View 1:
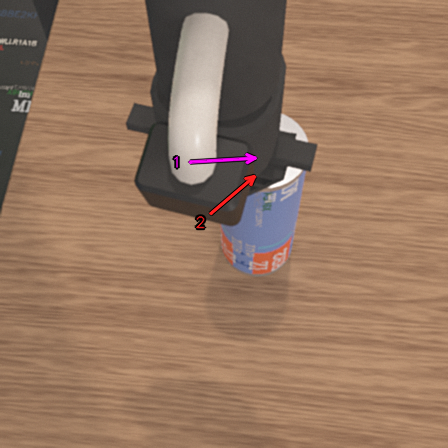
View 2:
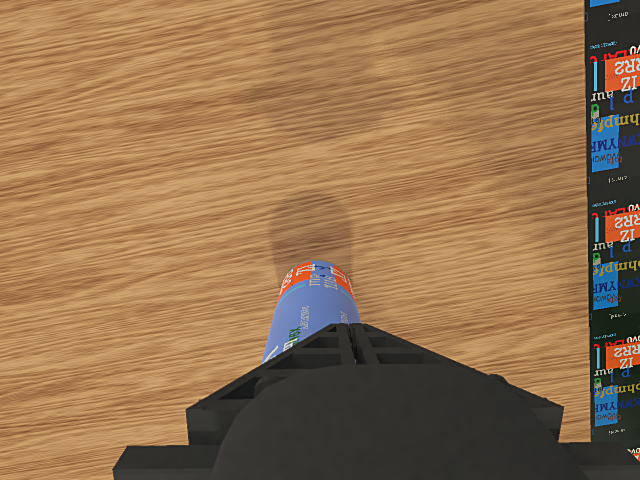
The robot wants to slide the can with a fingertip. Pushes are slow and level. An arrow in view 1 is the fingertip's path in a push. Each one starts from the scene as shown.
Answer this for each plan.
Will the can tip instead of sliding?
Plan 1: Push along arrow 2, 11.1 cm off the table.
Yes
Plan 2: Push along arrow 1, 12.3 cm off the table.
Yes
